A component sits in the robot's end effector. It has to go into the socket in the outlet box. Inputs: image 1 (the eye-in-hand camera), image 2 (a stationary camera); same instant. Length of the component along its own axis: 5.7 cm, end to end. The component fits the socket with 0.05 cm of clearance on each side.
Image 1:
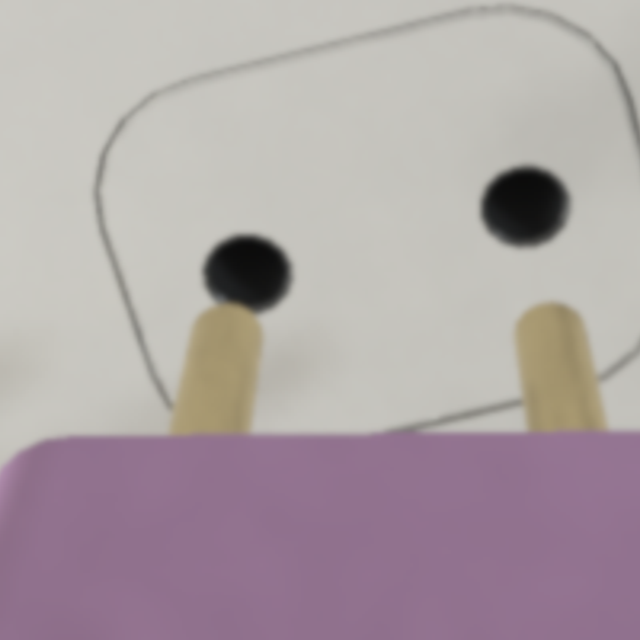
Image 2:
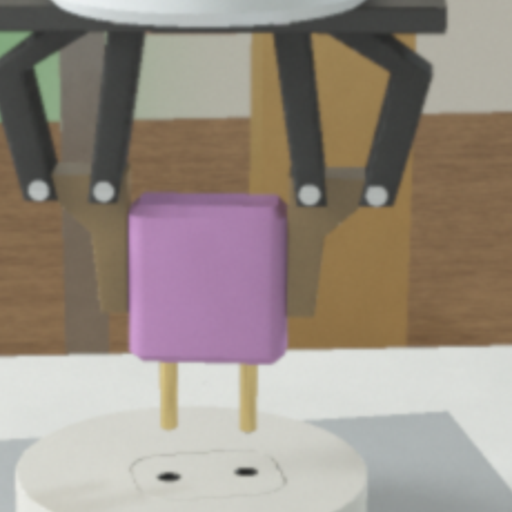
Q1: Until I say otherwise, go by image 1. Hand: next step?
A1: Twist the component 15 deg counterclockwise, as seen from its rear end. Then guide it straight in.
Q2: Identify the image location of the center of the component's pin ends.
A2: [388, 331]
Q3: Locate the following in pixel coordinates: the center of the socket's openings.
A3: [386, 241]
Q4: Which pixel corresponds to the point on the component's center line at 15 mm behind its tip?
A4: [389, 493]
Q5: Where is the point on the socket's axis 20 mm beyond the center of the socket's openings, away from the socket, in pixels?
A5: [385, 420]
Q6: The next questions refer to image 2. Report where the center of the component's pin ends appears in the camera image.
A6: [208, 429]
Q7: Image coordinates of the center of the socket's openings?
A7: [207, 474]
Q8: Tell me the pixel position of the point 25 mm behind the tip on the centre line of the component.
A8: [208, 330]
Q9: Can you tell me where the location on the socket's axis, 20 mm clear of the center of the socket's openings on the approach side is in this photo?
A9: [207, 397]
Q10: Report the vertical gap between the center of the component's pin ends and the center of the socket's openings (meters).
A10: 0.0116 m
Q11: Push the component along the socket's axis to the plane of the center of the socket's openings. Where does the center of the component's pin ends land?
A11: [208, 473]
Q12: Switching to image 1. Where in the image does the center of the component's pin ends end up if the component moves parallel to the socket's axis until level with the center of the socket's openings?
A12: [388, 236]
